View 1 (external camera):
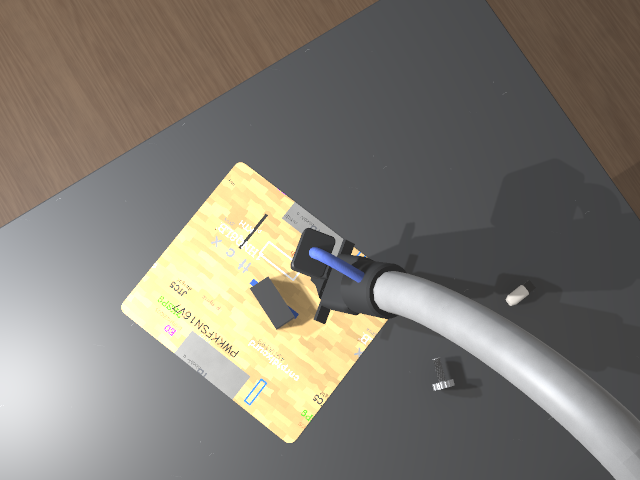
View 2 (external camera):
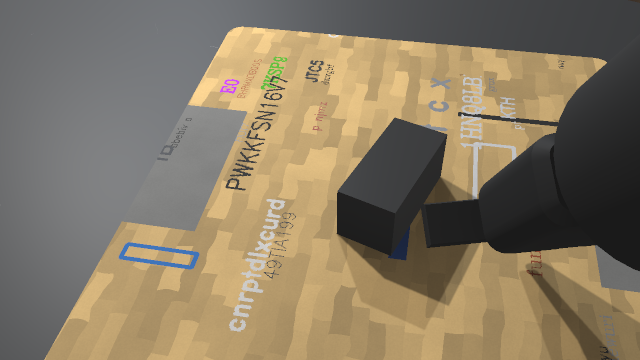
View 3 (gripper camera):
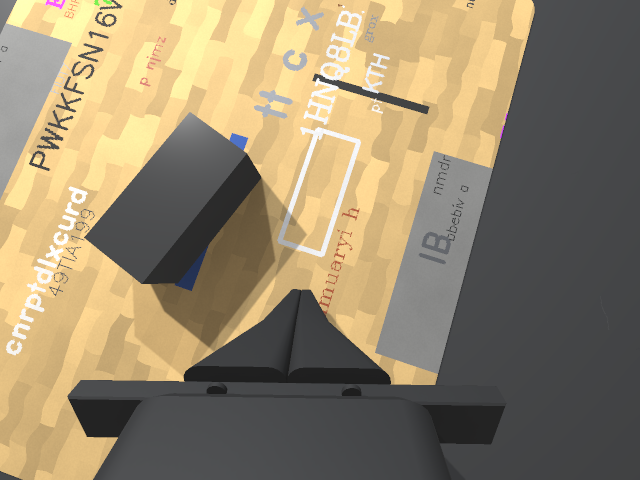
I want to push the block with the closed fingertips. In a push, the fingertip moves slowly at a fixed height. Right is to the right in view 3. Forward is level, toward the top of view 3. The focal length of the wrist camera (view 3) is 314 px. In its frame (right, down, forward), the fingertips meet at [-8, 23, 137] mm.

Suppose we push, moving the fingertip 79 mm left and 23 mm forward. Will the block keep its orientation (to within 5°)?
No

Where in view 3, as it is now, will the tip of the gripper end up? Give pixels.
[127, 240]

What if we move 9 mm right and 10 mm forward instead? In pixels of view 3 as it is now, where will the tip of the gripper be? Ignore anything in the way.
[322, 269]
